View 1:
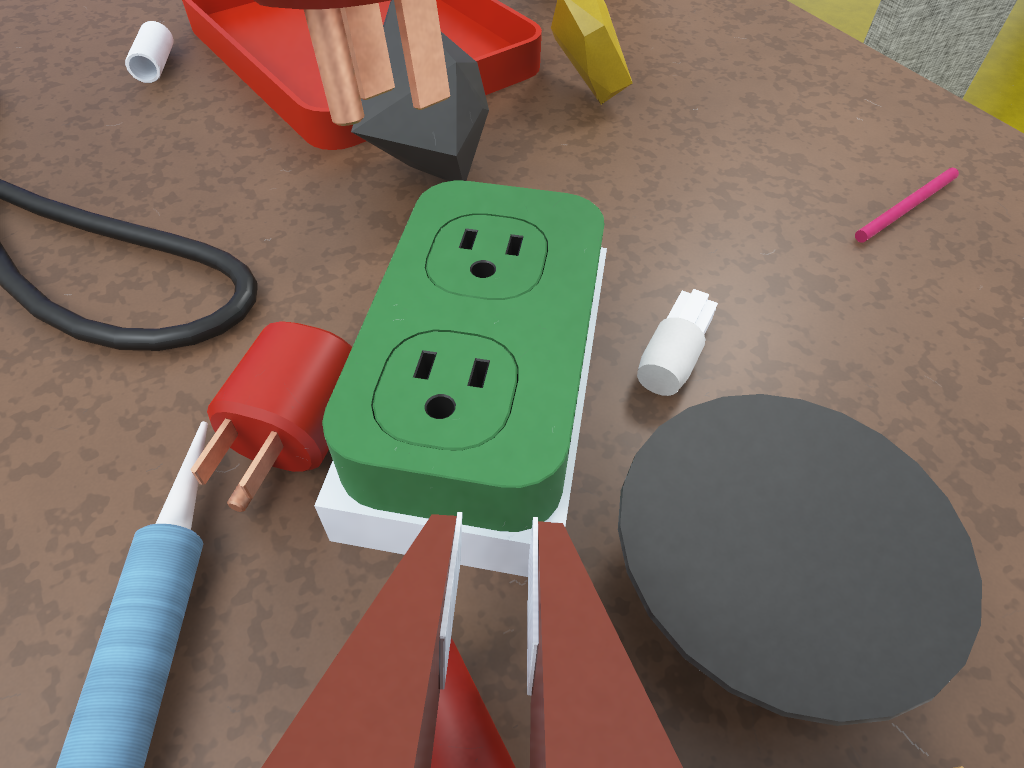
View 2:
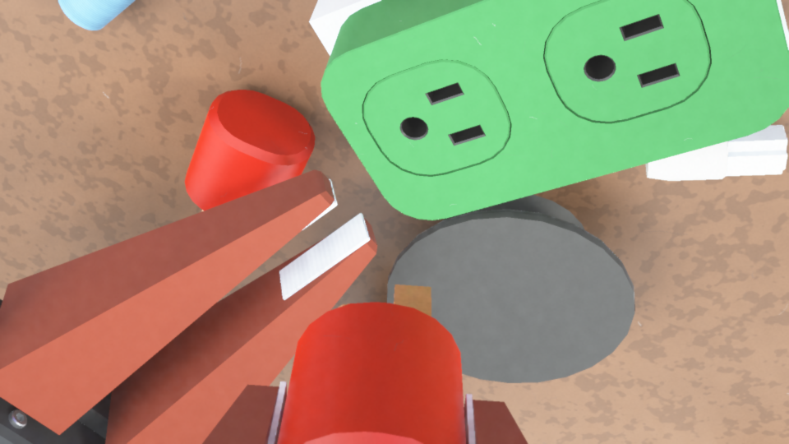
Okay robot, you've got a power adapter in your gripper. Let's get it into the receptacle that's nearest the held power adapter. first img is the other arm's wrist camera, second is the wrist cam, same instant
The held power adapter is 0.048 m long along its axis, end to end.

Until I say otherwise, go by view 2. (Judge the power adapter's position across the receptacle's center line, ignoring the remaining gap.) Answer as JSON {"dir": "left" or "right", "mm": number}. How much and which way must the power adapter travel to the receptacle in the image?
{"dir": "right", "mm": 3.6}
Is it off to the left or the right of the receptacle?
left
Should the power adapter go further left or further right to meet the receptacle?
right
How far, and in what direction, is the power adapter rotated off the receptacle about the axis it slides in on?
30 degrees clockwise
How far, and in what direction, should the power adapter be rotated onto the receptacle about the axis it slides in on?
30 degrees counterclockwise
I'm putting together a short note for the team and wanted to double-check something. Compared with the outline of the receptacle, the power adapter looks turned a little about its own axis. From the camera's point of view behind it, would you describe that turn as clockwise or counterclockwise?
Clockwise
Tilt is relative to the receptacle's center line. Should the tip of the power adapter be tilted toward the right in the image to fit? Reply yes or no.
yes
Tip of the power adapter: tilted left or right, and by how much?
Left by 5°
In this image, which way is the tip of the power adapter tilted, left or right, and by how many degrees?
Left, 5 degrees
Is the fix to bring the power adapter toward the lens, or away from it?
Away from the lens, 5.1 mm.
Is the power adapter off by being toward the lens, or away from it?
Toward the lens, 5.1 mm.
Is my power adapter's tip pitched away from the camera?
Yes.
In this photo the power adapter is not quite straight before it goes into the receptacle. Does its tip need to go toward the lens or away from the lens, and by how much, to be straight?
Toward the lens, 14°
